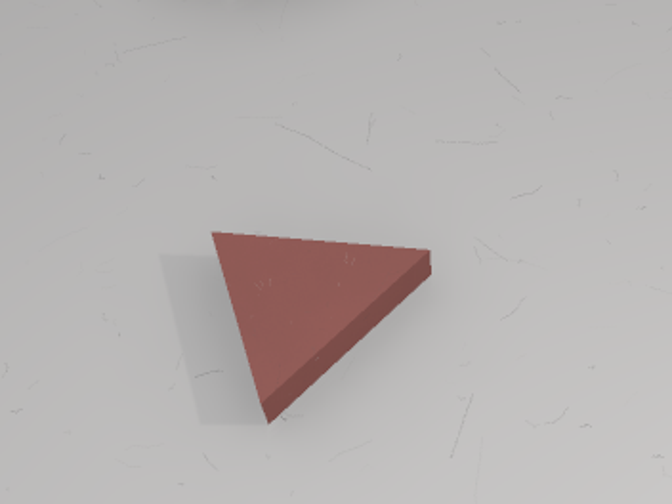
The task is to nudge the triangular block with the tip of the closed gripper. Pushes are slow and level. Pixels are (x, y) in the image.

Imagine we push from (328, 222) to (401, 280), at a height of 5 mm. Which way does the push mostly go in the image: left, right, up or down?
right

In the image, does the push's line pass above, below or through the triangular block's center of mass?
Above it

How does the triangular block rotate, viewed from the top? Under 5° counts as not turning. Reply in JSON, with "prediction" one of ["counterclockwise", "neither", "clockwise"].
{"prediction": "clockwise"}
